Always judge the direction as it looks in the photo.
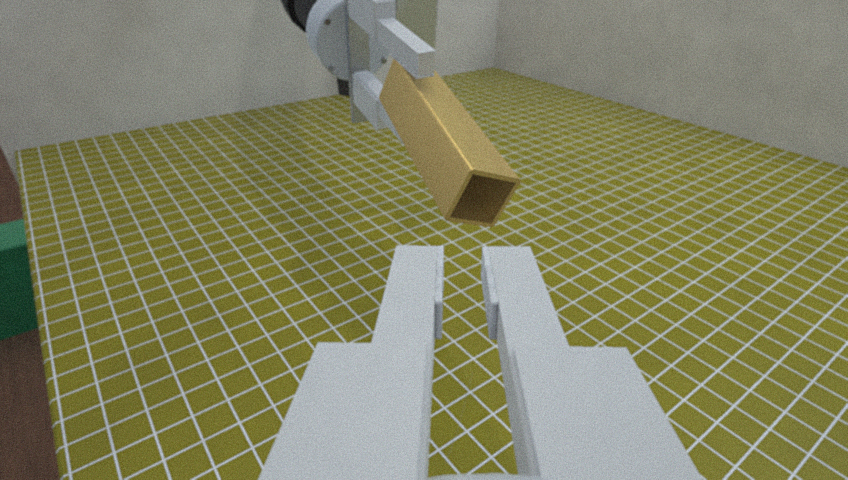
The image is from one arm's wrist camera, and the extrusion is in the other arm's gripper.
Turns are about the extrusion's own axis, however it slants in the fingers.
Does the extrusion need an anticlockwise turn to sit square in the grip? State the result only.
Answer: yes
